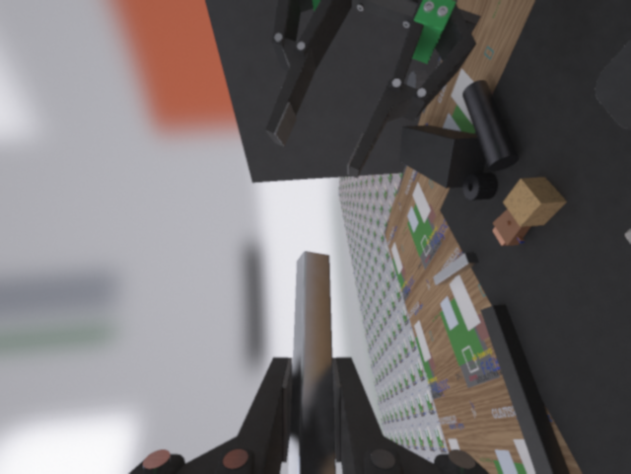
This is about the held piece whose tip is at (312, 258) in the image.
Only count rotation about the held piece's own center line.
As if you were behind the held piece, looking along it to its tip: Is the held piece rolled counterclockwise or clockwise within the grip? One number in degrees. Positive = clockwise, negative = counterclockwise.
21
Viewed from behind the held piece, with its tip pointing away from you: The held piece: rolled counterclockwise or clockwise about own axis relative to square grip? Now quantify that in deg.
clockwise, 21 degrees
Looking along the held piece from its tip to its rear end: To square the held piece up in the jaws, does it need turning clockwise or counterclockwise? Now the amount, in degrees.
clockwise, 21 degrees
